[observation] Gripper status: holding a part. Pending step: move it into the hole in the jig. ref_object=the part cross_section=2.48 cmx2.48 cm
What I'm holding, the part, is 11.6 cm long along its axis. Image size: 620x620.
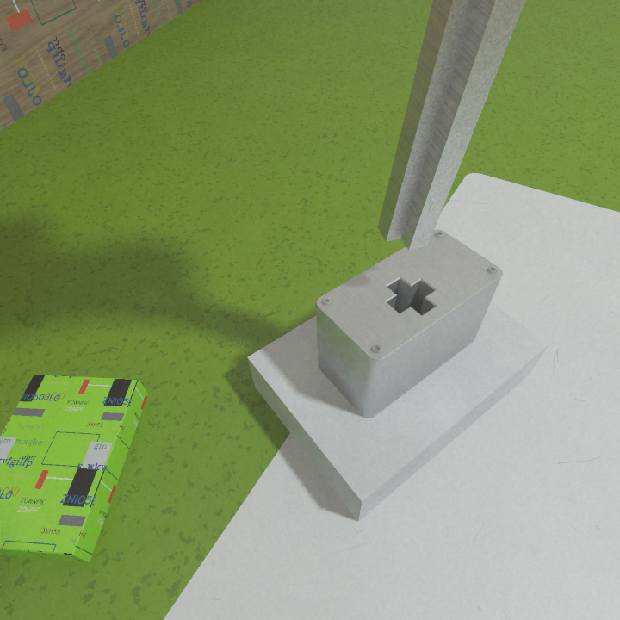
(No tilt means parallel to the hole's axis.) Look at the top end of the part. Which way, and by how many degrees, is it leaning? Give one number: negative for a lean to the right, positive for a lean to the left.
-6°

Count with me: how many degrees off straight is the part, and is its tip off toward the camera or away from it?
5 degrees, away from the camera.

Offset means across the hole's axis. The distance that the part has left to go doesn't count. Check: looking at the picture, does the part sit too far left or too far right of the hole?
Too far left

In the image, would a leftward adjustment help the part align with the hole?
No

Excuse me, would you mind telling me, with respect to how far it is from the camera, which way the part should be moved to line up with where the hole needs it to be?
Nearer the camera

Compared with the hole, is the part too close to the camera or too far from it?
Too far

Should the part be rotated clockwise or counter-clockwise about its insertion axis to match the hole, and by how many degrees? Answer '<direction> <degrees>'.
counter-clockwise 18
